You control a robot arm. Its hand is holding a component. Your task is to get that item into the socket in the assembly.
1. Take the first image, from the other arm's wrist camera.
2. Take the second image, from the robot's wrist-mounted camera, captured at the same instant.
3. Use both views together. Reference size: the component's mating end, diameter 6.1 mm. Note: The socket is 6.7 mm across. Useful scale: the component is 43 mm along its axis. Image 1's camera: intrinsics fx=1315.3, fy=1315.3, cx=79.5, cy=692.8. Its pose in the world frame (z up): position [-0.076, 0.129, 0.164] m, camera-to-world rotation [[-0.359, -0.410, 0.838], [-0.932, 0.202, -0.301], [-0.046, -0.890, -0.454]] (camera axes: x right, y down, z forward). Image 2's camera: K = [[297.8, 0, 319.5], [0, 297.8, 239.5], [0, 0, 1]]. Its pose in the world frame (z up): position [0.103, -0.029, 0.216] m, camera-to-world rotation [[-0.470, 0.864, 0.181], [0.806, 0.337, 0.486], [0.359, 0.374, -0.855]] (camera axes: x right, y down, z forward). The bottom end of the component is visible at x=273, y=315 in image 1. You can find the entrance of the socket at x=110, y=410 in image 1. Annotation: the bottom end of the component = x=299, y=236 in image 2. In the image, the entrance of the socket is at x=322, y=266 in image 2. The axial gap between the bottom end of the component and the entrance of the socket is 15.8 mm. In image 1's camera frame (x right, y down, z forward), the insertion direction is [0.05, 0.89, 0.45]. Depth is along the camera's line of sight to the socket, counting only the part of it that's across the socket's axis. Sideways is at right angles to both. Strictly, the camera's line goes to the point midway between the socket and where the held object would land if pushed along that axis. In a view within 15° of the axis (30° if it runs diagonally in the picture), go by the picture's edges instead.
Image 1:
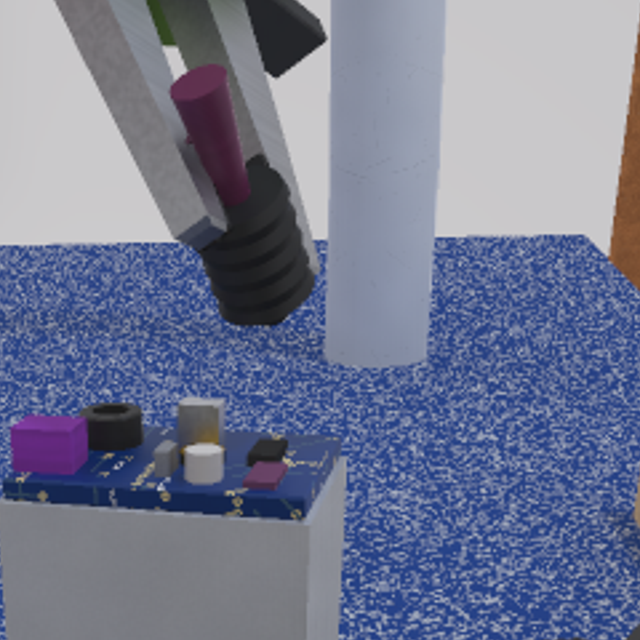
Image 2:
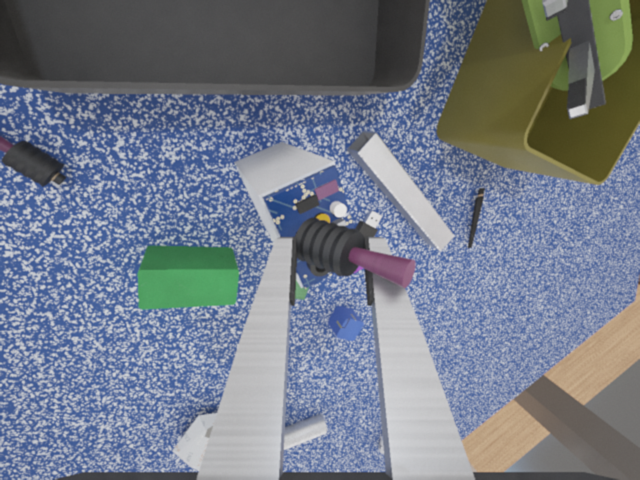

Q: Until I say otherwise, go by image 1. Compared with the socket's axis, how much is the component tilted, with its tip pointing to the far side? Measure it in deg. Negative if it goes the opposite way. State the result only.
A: 25
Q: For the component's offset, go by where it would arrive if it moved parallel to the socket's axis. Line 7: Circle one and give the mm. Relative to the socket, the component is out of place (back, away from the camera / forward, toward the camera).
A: Forward, toward the camera, 1.0 mm
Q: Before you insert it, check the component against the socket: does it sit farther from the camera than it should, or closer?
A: Closer
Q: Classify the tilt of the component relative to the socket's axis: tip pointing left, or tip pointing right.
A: right
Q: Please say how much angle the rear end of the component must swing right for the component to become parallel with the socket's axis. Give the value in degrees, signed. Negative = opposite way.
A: 17
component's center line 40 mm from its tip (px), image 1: x=203, y=100
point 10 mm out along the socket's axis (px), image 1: x=108, y=353
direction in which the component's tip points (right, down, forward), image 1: [0.36, 0.58, 0.73]
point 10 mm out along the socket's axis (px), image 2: x=330, y=276
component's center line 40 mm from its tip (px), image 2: x=400, y=270
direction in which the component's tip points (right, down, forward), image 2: [-0.78, -0.26, 0.57]
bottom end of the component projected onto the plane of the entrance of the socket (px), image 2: x=288, y=222
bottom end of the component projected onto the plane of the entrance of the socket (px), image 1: x=271, y=407
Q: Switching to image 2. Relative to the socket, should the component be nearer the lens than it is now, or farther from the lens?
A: Farther
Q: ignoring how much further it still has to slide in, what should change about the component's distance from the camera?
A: make it farther
